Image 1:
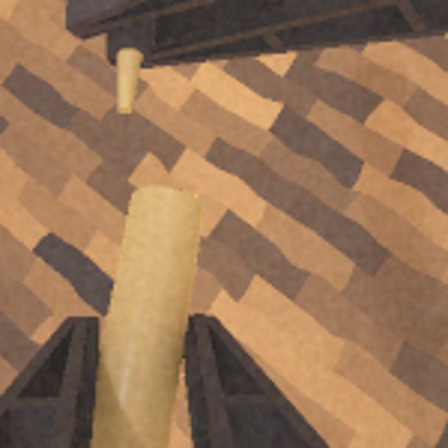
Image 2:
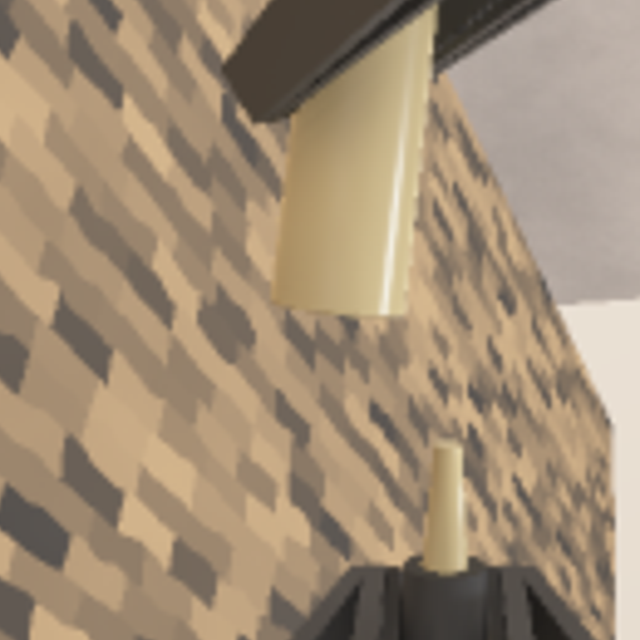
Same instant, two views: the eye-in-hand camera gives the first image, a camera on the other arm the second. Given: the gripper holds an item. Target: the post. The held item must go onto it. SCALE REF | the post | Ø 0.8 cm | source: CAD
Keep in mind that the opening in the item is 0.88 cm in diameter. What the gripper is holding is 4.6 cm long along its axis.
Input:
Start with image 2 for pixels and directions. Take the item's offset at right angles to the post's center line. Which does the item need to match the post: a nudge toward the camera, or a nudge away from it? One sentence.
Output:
It needs a nudge away from the camera.

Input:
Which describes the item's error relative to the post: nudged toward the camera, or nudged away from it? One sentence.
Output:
It's nudged toward the camera.

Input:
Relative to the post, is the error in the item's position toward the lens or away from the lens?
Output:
Toward the lens

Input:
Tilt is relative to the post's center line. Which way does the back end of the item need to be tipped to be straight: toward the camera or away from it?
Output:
The back end needs to be tipped toward the camera.

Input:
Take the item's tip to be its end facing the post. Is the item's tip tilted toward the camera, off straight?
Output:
Yes.

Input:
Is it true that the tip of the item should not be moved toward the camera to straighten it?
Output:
Yes

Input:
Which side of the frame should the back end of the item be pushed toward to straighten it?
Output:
Left

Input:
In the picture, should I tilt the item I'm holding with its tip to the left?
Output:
No

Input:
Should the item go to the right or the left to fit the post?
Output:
It should go to the right.

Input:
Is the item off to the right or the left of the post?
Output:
It's off to the left.
